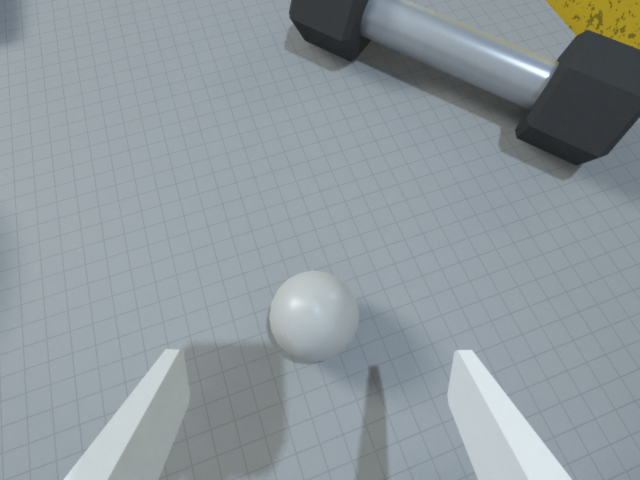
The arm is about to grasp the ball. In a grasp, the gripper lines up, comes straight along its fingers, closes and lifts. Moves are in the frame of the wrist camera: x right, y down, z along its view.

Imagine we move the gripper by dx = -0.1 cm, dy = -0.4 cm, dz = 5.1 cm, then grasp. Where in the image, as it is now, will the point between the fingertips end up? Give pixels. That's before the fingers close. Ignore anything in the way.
(315, 318)

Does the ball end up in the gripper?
Yes
